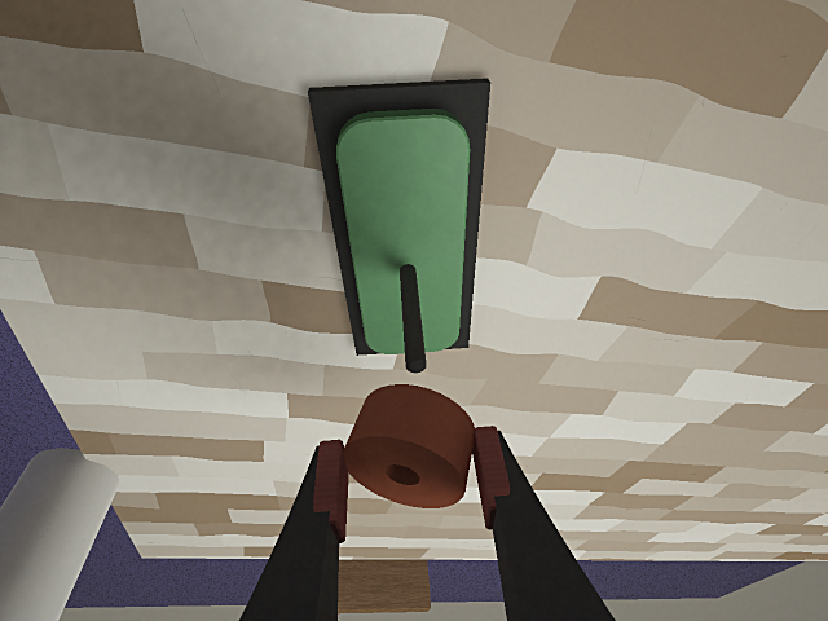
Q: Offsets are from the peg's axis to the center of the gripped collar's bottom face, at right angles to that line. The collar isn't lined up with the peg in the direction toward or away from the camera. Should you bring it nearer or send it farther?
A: Nearer
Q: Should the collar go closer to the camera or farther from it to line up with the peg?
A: Closer
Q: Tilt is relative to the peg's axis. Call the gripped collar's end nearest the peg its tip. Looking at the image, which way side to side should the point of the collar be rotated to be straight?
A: Left
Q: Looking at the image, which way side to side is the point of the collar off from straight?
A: Right
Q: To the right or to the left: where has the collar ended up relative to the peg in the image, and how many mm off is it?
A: To the left, 0.8 mm
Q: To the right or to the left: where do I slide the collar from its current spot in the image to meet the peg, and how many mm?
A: To the right, 0.8 mm
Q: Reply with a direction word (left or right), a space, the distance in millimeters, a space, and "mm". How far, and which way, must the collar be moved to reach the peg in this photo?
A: right 0.8 mm
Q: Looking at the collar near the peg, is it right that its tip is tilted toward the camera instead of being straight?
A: No
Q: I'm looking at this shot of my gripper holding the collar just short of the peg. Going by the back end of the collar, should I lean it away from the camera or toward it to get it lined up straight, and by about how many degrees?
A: Away from the camera, 3°
